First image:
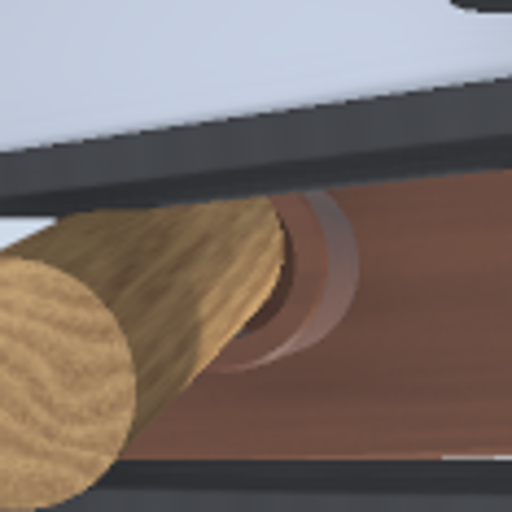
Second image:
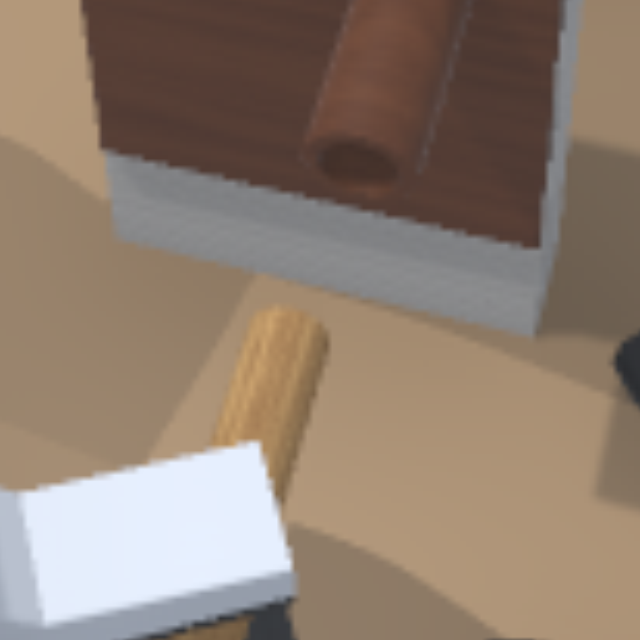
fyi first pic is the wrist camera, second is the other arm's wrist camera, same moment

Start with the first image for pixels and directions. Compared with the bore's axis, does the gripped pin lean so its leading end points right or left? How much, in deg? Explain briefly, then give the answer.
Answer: Leading end at (200, 246)
30 mm back along its center line: (82, 333)
If it were straight, that would be at (98, 239)
The difference has a component of 15.8 px left
At about 23.22 px/mm, that's 15.8 / 23.22 = 0.7 mm
Its back end leans asin(0.7 / 30) = 1° that way, so its leading end points right
=> Right, 1°
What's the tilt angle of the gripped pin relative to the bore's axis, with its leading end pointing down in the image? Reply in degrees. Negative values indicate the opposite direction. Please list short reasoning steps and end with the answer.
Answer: Leading end at (200, 246)
30 mm back along its center line: (82, 333)
If it were straight, that would be at (98, 239)
The difference has a component of 94.2 px down in the image
At about 24.13 px/mm, that's 94.2 / 24.13 = 3.9 mm
Its back end leans asin(3.9 / 30) = 7° that way, so its leading end points up in the image
=> -7
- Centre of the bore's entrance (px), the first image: (220, 262)
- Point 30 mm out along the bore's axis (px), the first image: (144, 262)
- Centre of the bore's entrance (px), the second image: (359, 169)
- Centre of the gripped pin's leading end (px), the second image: (289, 334)
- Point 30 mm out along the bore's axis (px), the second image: (288, 392)
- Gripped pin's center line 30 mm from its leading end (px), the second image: (217, 567)
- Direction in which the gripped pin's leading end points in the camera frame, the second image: [0.24, -0.61, 0.75]
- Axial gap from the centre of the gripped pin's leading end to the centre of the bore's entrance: 22.6 mm
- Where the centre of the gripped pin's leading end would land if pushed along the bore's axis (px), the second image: (342, 169)
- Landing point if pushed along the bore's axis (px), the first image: (249, 249)
